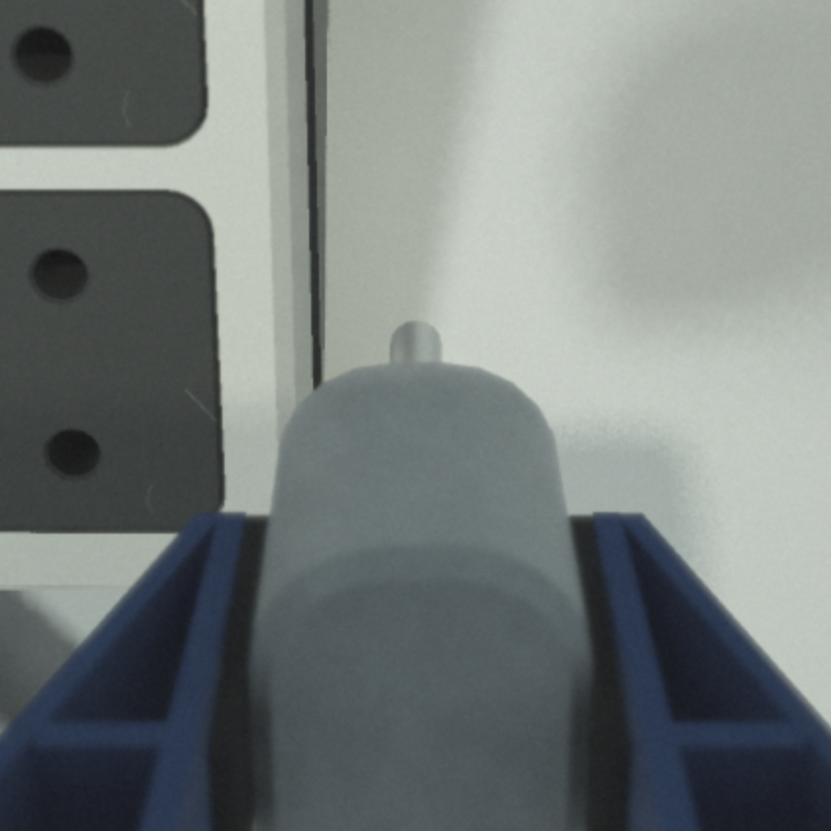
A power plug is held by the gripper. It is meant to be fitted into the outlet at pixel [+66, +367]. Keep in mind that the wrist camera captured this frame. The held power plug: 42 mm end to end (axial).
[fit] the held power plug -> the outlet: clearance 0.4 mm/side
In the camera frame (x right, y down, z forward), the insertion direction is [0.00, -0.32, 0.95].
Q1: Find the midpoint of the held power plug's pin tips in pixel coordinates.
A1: [415, 438]
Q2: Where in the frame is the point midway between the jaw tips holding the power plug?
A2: [419, 581]
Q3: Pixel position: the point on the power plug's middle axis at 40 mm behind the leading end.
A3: [420, 757]
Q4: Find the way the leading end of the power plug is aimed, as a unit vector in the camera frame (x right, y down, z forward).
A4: [-0.01, -0.33, 0.94]
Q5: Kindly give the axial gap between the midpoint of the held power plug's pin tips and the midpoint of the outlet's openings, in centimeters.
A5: 1.38 cm
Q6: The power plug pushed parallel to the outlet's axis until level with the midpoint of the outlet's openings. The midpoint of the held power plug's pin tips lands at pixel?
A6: [416, 365]
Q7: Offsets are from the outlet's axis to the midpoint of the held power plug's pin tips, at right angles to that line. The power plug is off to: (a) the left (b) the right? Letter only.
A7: b
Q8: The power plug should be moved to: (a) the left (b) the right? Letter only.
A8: a
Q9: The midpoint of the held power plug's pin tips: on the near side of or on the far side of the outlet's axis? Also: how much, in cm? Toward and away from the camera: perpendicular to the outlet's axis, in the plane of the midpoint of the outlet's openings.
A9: Near side, 0.79 cm
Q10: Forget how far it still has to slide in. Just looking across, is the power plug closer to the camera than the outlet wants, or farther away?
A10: closer
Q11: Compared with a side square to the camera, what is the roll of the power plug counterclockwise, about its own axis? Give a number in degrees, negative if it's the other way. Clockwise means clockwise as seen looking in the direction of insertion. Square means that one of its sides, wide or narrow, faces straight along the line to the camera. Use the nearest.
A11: -1
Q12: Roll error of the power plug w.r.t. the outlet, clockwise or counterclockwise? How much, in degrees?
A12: 0°
